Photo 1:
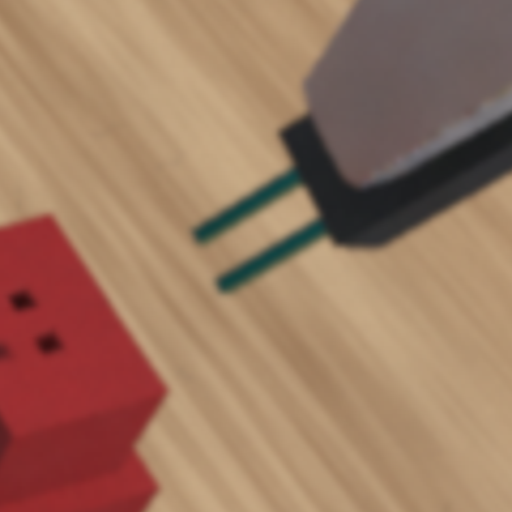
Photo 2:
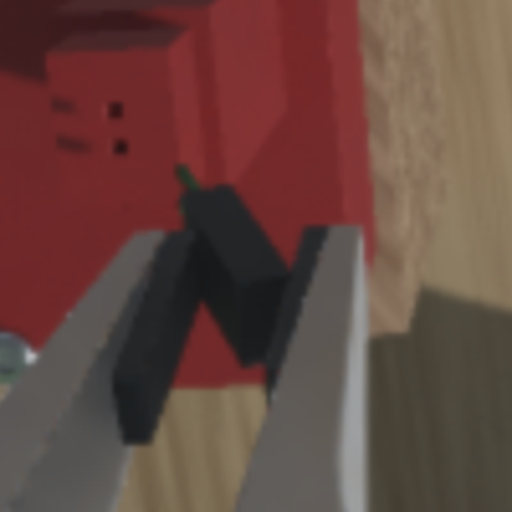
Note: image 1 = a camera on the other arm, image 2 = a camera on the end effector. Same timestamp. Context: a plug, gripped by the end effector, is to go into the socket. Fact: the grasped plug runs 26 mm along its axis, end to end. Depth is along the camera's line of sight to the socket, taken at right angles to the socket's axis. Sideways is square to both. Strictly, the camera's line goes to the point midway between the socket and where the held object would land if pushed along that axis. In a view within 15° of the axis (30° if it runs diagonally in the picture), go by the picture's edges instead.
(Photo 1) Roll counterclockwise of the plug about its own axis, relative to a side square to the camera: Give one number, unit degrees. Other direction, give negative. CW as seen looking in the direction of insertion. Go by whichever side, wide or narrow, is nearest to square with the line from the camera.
-19
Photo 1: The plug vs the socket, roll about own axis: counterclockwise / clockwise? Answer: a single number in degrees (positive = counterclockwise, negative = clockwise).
-1
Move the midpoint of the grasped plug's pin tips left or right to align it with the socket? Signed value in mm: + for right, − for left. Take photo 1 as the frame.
-7.5
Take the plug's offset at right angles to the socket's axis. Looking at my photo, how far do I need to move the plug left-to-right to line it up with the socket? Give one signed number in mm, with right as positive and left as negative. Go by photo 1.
-7.5 mm
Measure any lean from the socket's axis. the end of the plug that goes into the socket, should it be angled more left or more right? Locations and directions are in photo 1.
right
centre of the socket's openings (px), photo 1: (33, 320)
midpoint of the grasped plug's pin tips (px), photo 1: (209, 262)
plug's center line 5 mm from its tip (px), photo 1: (274, 223)
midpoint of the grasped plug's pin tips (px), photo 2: (181, 187)
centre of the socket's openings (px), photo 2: (115, 129)
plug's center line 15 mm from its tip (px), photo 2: (228, 259)
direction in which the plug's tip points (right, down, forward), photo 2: [-0.42, -0.36, 0.83]
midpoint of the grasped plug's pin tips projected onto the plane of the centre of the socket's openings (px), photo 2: (200, 163)
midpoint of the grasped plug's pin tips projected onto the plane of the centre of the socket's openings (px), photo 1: (164, 336)
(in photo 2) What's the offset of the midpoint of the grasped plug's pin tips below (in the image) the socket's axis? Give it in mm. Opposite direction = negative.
3.2
